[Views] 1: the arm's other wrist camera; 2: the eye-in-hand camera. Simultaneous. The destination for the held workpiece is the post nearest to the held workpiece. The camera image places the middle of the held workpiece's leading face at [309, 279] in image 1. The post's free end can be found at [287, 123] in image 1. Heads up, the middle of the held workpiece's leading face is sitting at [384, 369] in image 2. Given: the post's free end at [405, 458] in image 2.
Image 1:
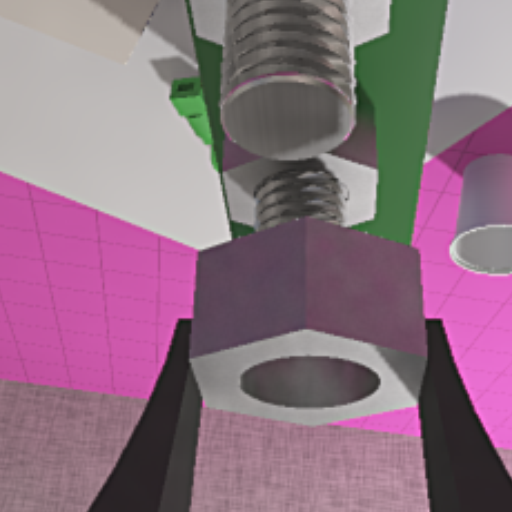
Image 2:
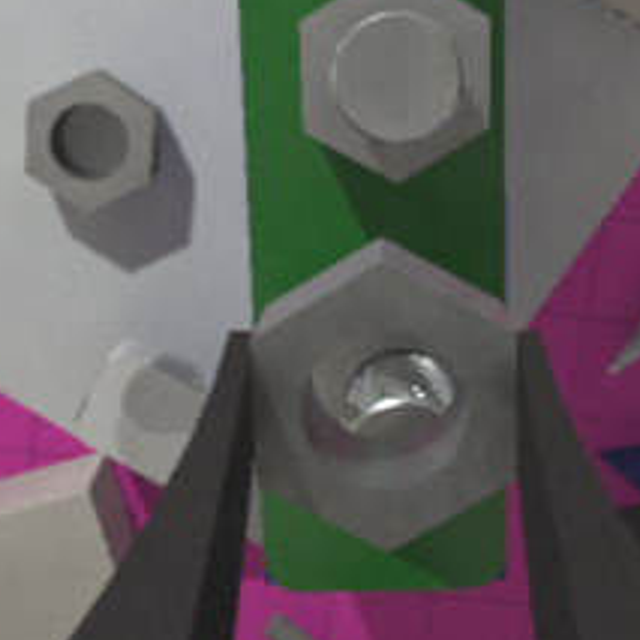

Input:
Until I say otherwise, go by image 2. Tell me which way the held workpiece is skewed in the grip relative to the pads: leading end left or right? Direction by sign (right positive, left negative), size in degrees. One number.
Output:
0
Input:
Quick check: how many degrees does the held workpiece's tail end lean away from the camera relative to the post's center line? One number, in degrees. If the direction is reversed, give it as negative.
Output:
0
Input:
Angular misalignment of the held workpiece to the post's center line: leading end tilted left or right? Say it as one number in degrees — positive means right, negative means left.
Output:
0
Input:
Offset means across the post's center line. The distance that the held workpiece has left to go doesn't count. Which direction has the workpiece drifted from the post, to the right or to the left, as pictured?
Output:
It has drifted to the left.
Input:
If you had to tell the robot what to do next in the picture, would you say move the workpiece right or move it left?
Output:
I'd say move it right.
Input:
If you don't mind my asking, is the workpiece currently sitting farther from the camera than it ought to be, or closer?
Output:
closer
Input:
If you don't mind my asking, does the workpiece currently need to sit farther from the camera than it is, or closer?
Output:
farther
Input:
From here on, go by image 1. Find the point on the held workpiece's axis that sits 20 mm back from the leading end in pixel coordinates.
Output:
[309, 381]
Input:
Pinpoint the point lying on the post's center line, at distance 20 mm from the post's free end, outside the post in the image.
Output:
[285, 221]
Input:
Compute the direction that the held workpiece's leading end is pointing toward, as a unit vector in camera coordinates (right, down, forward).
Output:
[0.00, -0.86, 0.51]
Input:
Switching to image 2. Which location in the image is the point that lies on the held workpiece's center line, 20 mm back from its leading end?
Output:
[384, 409]
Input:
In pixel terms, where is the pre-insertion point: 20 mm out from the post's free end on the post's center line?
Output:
[407, 504]
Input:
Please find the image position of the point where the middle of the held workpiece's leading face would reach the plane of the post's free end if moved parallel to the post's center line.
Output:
[384, 339]
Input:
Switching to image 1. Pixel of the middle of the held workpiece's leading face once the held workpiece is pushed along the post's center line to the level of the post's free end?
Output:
[309, 196]
